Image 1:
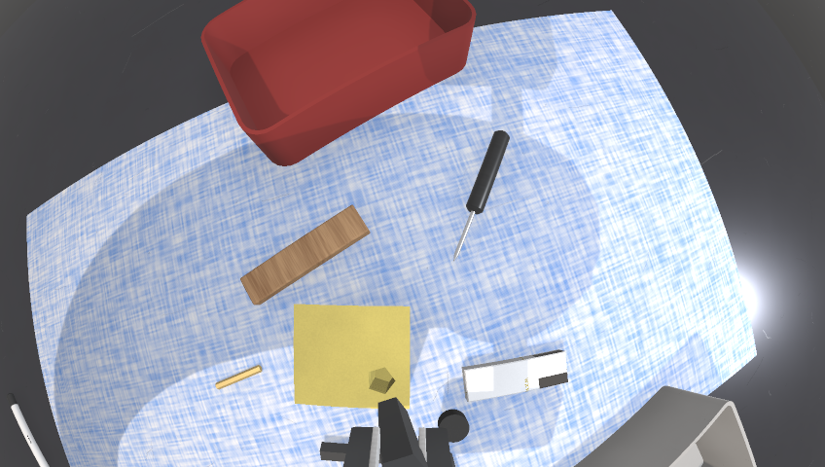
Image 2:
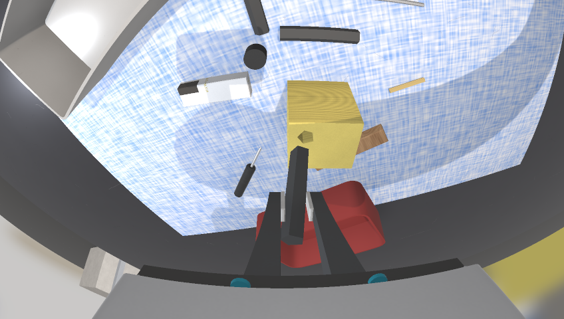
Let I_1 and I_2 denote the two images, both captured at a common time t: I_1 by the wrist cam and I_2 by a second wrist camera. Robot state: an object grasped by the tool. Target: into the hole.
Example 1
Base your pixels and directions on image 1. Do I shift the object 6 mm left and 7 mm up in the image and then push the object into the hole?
Not yet. Tilt the object's back end 6° left, pivoting on its tip. Then make that move, and push it straight in.

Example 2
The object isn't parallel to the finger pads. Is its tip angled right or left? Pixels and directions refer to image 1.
Left
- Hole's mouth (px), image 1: (380, 380)
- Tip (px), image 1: (391, 411)
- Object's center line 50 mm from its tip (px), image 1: (402, 463)
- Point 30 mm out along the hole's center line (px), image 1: (373, 396)
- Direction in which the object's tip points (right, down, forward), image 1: [-0.11, 0.20, 0.97]
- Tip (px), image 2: (300, 152)
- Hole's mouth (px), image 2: (306, 137)
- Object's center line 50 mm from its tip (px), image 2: (293, 226)
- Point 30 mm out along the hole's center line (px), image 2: (309, 170)
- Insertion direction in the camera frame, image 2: [0.00, -0.73, 0.69]
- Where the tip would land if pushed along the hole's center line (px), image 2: (298, 128)
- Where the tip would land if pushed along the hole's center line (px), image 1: (394, 397)
